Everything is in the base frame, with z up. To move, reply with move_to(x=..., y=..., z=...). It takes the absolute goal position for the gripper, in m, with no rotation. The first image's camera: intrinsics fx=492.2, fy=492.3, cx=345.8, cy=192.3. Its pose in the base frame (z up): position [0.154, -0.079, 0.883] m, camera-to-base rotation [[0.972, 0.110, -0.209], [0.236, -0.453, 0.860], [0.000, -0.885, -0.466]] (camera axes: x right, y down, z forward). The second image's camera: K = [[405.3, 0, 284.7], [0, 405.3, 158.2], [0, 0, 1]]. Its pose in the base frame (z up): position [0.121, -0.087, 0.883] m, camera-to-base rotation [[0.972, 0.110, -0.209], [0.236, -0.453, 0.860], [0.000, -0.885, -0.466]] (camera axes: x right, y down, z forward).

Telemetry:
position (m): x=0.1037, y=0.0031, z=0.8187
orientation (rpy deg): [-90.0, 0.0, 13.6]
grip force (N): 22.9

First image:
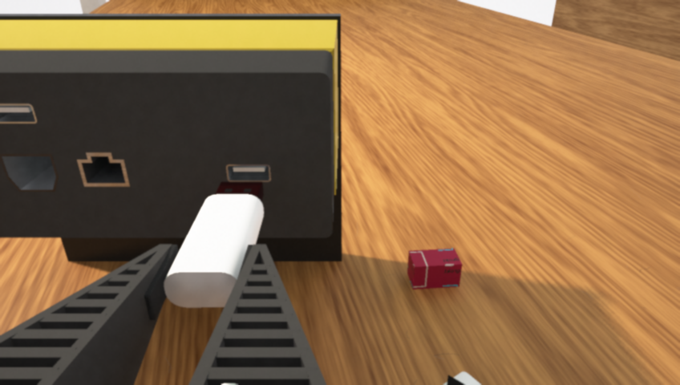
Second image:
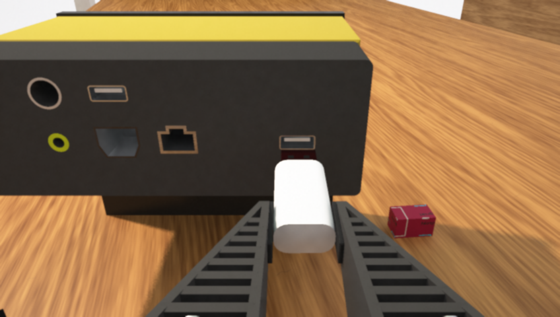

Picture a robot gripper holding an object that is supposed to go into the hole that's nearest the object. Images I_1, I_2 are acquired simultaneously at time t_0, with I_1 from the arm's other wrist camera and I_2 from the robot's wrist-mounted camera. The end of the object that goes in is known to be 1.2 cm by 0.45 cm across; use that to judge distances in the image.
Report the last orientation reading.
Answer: [-90.0, 0.0, 13.6]

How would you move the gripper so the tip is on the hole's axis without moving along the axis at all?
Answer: move_to(x=0.1037, y=0.0031, z=0.8187)

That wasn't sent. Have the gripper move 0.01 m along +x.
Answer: move_to(x=0.1137, y=0.0031, z=0.8187)
